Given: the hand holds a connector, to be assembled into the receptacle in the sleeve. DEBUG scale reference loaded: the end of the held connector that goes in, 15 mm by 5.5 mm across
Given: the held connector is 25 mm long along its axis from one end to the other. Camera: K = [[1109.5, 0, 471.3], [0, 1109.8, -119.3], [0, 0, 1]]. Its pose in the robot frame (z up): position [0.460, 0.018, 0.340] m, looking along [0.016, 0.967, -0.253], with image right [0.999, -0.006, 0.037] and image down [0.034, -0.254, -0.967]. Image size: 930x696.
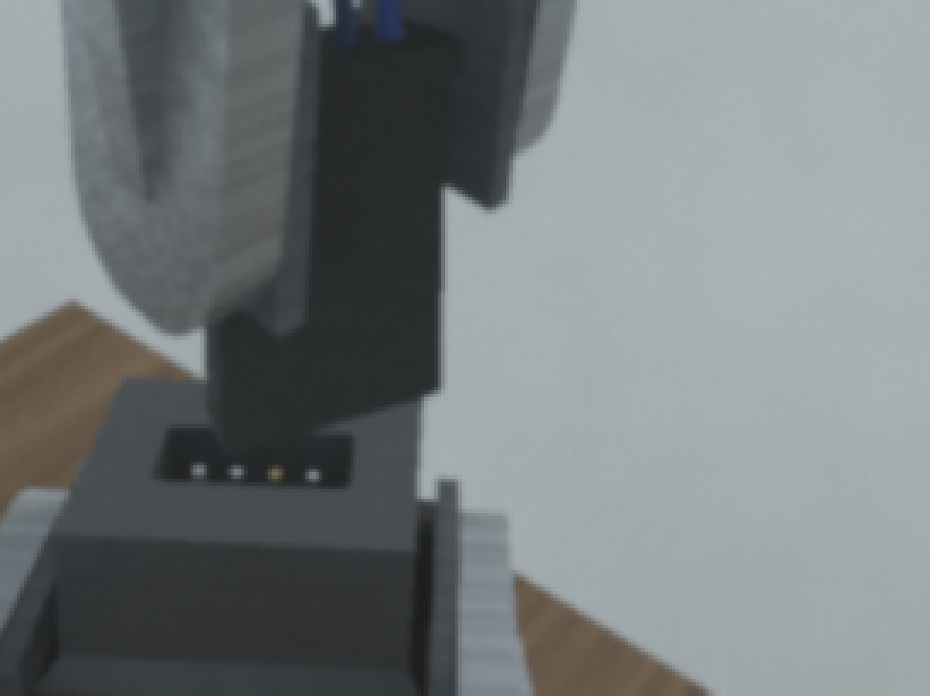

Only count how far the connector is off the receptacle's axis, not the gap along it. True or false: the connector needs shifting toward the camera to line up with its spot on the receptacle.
False
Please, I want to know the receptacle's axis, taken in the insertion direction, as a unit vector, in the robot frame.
[-0.02, 0.00, -1.00]
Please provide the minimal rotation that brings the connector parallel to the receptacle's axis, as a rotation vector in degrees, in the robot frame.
[4, 2, 0]
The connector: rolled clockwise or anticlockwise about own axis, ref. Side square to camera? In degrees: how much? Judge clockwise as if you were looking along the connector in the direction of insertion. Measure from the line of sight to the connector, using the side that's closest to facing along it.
19 degrees anticlockwise
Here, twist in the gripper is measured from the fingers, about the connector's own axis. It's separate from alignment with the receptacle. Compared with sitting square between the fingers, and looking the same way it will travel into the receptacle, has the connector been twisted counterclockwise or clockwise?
clockwise
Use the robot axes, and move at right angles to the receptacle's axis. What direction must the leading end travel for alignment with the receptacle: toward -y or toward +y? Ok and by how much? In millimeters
10 mm +y
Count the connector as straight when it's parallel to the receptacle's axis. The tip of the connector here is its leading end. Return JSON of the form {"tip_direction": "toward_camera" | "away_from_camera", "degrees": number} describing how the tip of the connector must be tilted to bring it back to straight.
{"tip_direction": "away_from_camera", "degrees": 4}
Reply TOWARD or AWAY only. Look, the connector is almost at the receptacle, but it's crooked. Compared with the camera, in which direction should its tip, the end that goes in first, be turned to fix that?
AWAY
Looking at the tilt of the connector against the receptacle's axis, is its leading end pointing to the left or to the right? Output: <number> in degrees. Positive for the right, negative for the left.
2
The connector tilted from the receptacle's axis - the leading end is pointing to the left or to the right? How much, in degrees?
2 degrees right
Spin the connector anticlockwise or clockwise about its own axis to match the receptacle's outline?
Clockwise
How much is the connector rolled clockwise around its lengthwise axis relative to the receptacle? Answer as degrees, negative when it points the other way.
-26
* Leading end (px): (325, 401)
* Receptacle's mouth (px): (256, 456)
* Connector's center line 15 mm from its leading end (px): (324, 193)
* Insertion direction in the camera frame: [-0.06, 0.97, 0.25]
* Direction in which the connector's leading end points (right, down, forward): [-0.02, 0.98, 0.19]
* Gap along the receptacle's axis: 14 mm
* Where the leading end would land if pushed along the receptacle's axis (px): (320, 570)
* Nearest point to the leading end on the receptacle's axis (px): (257, 302)
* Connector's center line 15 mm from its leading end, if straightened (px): (331, 201)
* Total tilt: 4 degrees
